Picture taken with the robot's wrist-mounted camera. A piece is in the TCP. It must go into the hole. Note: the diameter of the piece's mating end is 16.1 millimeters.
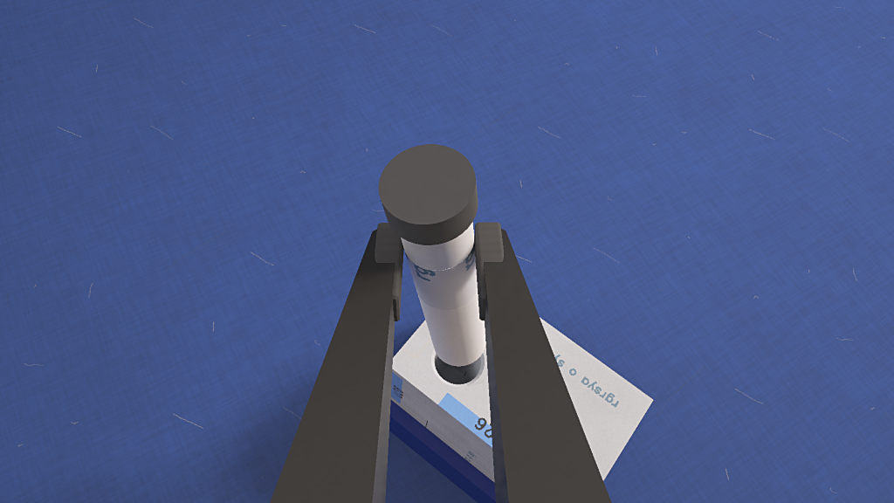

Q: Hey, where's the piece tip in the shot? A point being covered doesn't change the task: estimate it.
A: (459, 342)
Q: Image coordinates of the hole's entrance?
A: (458, 360)
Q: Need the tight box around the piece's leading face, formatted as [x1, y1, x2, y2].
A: [436, 320, 483, 364]
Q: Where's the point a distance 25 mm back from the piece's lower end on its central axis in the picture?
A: (452, 307)
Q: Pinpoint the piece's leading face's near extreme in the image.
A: (452, 363)
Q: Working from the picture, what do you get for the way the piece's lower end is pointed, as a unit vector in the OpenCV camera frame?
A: [0.09, 0.49, 0.86]
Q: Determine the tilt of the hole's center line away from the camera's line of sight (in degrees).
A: 18
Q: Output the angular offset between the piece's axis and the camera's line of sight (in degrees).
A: 22
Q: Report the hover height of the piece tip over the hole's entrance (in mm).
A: 32.9
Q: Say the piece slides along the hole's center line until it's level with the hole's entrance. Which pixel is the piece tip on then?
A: (449, 373)
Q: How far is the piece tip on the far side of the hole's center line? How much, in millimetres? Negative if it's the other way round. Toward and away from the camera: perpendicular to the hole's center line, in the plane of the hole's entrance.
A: -5.3
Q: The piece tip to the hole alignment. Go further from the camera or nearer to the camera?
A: further
